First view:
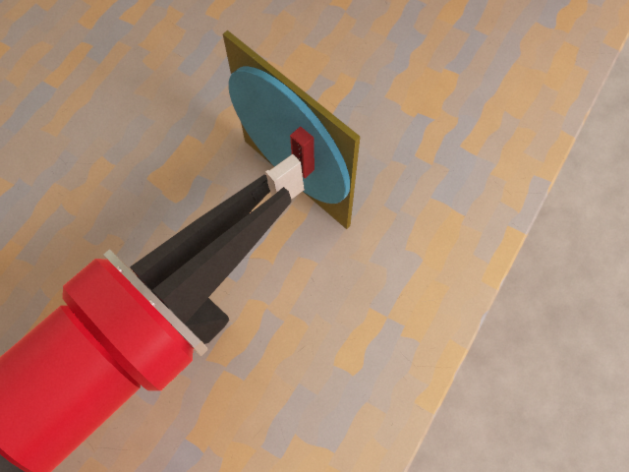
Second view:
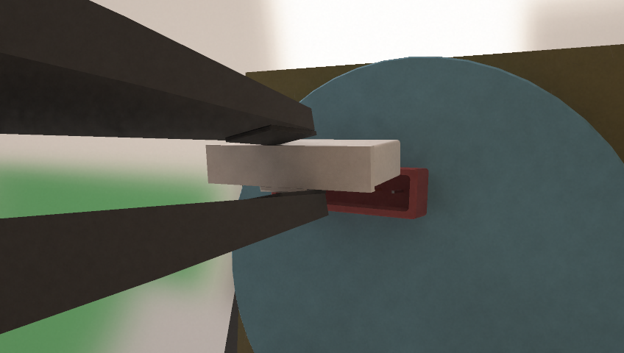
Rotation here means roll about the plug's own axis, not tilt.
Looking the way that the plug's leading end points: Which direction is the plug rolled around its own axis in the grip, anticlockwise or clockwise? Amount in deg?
clockwise, 12°

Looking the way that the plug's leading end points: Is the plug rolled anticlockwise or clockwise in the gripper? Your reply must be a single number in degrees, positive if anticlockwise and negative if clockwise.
-12
